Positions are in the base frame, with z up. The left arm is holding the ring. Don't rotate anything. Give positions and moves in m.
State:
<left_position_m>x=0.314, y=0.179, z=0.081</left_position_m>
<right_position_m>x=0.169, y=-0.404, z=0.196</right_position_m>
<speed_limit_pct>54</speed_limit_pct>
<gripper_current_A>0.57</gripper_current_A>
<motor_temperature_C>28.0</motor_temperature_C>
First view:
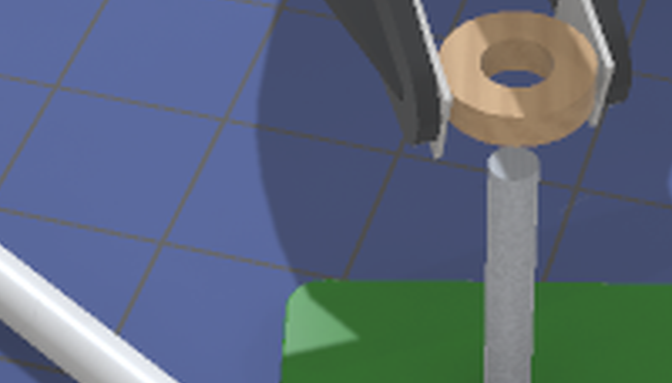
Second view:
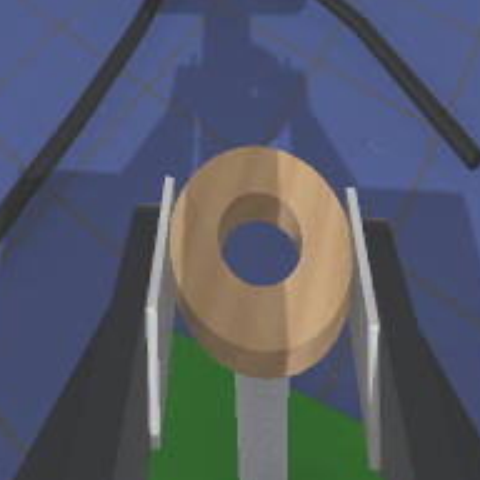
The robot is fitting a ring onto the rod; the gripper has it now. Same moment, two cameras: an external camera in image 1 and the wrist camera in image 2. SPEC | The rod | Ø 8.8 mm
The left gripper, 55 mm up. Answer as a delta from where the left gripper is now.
x=0.000, y=0.000, z=0.055
